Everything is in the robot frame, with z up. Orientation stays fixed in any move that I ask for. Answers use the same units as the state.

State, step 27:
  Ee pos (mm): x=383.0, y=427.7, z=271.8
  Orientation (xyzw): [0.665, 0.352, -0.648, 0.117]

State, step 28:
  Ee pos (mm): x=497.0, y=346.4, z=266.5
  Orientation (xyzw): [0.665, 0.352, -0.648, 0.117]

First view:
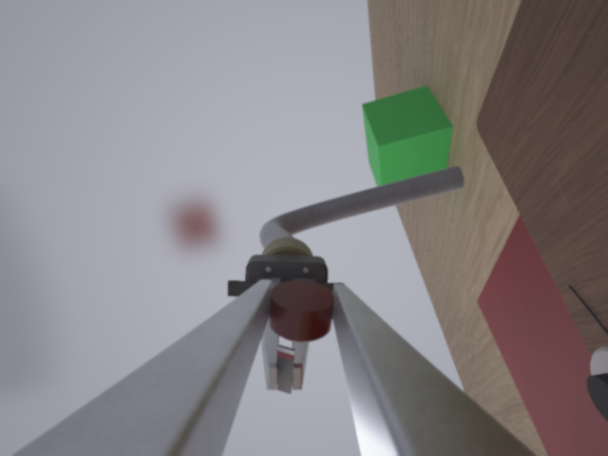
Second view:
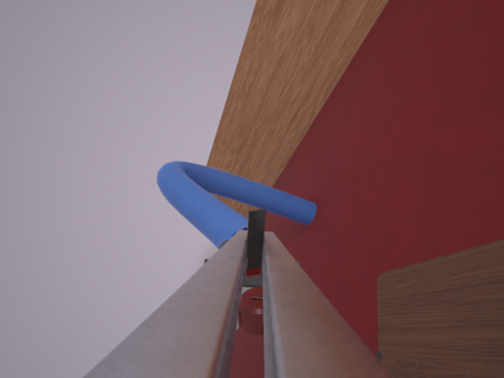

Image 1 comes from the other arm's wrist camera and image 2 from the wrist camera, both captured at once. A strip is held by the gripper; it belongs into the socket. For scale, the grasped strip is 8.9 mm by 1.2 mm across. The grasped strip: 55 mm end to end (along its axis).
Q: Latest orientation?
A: [0.665, 0.352, -0.648, 0.117]
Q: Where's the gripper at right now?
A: x=497.0, y=346.4, z=266.5
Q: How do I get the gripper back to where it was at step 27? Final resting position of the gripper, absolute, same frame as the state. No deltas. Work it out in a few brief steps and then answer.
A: Now at x=497.0, y=346.4, z=266.5
Move by x=-114.0, y=81.3, z=5.3
x: 497.0 - 114.0 = 383.0
y: 346.4 + 81.3 = 427.7
z: 266.5 + 5.3 = 271.8
=> x=383.0, y=427.7, z=271.8
